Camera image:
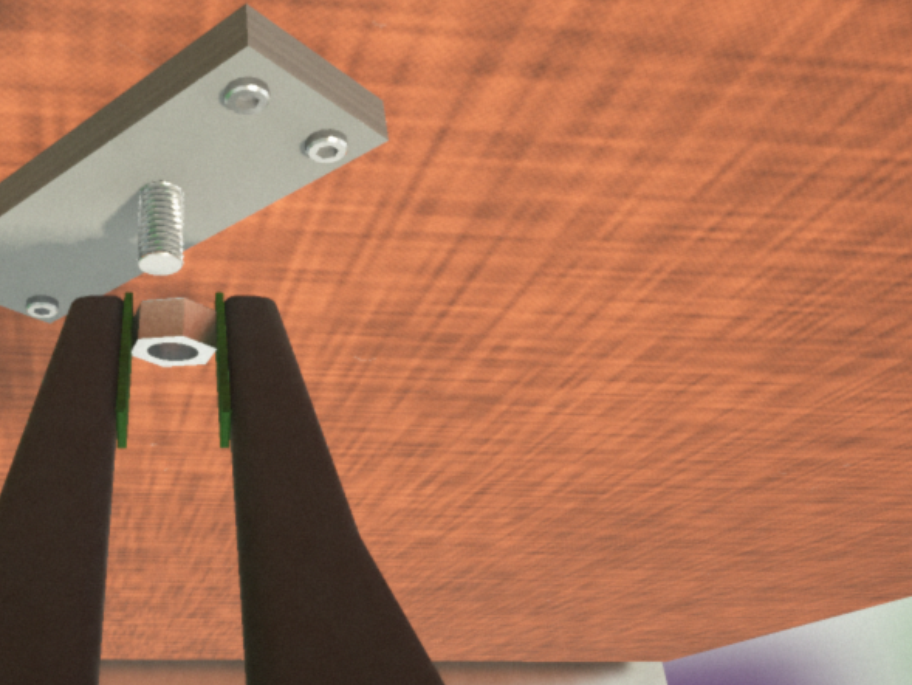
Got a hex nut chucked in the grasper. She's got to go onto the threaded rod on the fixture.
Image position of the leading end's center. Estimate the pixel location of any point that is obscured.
(174, 313)
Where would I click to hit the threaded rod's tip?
(160, 265)
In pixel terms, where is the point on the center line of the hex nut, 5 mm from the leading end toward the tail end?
(172, 351)
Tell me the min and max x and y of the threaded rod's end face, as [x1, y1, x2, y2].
[137, 254, 182, 276]
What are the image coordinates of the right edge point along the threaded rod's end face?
(183, 265)
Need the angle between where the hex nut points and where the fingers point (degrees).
29
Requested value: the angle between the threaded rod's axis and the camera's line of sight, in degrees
61
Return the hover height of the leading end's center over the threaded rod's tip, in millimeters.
7
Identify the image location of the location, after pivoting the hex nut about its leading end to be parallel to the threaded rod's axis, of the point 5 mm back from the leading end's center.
(174, 350)
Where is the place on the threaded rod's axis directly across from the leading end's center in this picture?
(159, 312)
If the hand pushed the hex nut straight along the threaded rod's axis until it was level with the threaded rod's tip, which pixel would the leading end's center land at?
(175, 265)
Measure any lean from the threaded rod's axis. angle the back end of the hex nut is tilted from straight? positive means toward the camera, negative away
-4°
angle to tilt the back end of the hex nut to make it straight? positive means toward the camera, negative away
+4°
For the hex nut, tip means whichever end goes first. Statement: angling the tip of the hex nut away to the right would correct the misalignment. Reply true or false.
false
